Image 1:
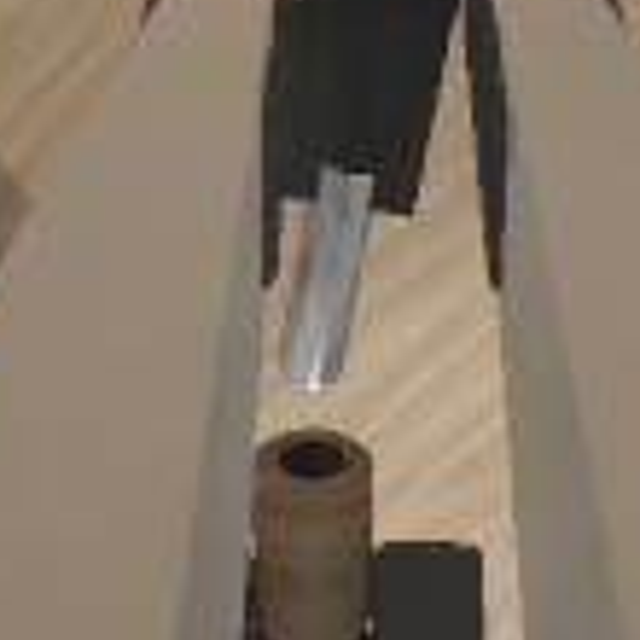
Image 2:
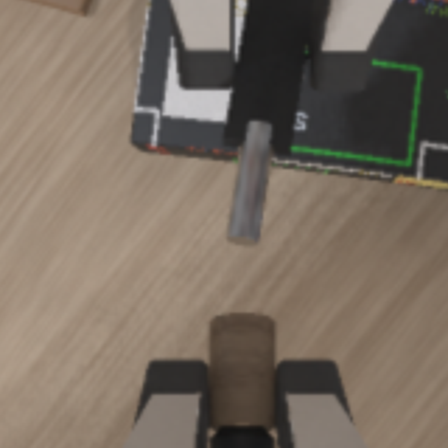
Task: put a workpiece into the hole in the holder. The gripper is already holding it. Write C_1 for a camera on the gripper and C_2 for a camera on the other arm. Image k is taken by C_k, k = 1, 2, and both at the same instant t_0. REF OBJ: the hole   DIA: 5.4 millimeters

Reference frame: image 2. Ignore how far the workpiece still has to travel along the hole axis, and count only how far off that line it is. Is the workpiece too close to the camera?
Yes.
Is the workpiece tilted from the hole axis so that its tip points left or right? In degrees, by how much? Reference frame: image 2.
9° left
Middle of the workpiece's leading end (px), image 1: [309, 368]
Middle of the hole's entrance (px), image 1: [311, 459]
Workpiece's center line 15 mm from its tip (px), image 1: [342, 192]
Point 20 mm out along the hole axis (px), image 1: [312, 235]
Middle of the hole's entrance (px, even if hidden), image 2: [242, 319]
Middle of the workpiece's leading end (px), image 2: [241, 241]
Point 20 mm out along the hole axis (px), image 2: [241, 188]
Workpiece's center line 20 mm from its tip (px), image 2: [262, 114]
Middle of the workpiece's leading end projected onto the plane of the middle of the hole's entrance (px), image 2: [241, 314]
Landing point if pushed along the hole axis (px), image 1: [310, 486]
